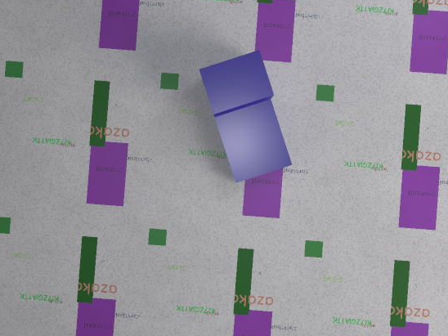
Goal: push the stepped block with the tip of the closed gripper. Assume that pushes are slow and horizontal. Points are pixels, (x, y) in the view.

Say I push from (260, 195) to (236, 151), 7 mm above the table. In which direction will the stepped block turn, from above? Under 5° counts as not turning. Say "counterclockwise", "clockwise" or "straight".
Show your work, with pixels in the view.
In the view, it goes mostly up.
The center of mass is at (241, 105).
The push's line passes left of the center of mass.
Pushing up, left of the center of mass, turns it clockwise.
Answer: clockwise
